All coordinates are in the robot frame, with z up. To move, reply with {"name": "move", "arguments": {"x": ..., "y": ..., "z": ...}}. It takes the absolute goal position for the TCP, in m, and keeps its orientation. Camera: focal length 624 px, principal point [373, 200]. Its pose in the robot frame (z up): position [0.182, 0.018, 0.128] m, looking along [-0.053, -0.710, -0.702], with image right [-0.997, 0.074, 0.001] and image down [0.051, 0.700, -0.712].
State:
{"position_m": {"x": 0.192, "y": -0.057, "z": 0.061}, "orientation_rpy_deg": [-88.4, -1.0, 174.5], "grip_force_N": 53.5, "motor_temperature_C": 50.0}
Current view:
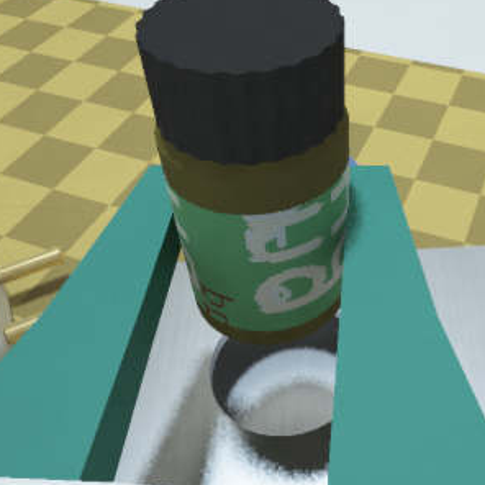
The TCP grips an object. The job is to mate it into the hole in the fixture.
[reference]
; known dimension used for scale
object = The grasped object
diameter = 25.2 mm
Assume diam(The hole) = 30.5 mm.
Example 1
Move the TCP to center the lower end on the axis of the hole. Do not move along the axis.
{"name": "move", "arguments": {"x": 0.192, "y": -0.058, "z": 0.061}}

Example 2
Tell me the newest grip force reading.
53.5 N
